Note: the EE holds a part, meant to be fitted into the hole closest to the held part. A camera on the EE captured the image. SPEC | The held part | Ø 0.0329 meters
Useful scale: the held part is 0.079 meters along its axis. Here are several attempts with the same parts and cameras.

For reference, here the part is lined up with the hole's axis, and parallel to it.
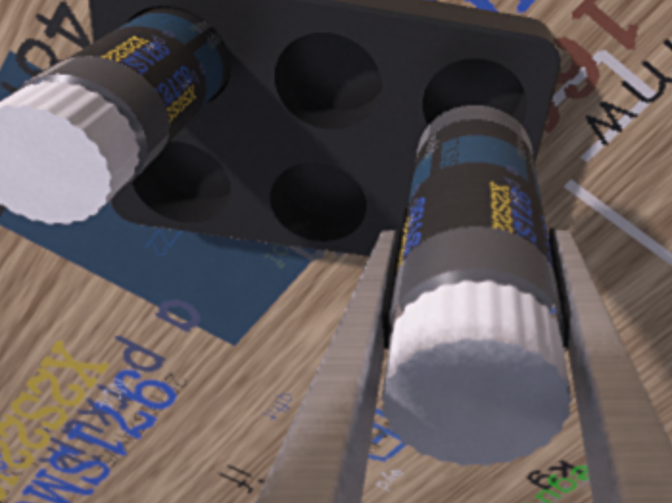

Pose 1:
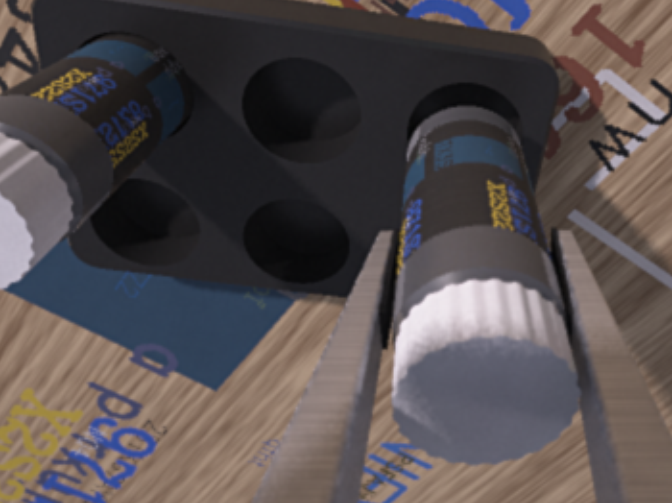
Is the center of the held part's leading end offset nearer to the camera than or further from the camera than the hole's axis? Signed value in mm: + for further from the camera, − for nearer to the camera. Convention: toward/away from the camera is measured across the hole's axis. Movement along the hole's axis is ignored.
+1.0
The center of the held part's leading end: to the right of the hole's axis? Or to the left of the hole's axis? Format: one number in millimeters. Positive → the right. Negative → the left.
-0.1
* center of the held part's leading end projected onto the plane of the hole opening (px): (464, 138)
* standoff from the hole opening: 8.9 mm

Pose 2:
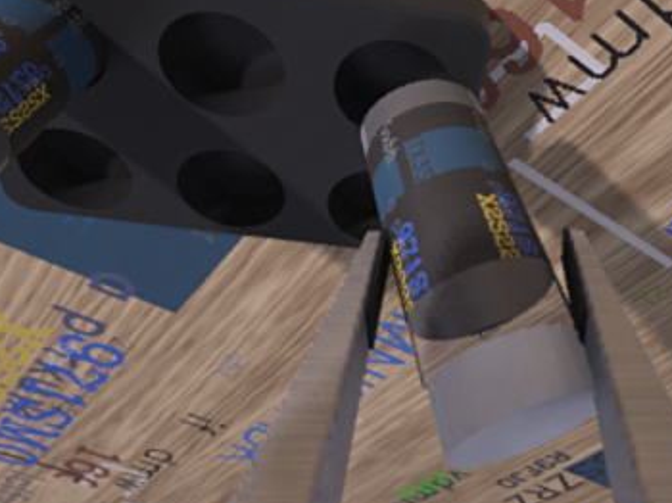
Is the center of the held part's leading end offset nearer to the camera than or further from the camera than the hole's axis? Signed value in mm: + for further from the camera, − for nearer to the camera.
-2.2
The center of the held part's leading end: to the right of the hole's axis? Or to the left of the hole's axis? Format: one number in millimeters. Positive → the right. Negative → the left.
+8.5
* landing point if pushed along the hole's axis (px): (423, 90)
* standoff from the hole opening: 14.3 mm
